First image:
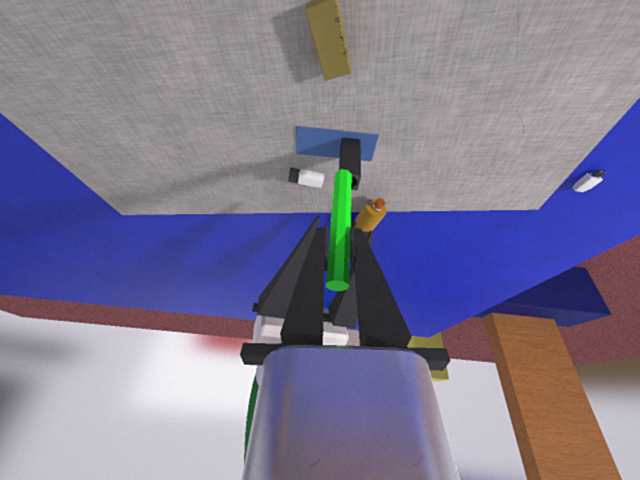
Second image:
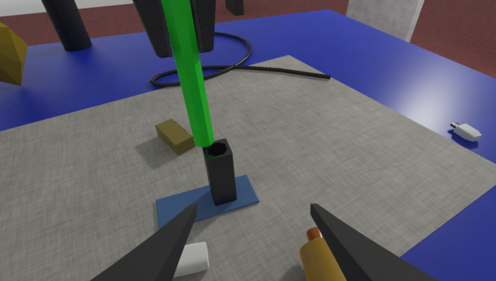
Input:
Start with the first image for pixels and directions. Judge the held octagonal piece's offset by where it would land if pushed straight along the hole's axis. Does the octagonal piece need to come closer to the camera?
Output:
No.
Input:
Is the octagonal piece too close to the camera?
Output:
Yes.
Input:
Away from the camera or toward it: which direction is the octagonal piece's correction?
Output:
Away from the camera.
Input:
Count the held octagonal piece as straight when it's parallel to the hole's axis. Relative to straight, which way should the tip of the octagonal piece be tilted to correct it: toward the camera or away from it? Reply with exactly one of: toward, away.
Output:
toward
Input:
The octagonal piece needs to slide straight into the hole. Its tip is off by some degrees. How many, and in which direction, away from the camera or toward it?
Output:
3 degrees, away from the camera.
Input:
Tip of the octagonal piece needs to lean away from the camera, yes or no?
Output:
No
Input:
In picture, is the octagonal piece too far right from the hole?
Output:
No
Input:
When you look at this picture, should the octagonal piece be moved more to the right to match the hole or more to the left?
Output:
right
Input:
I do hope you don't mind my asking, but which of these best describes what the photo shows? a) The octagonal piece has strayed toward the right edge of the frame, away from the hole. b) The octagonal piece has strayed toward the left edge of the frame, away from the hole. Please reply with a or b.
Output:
b
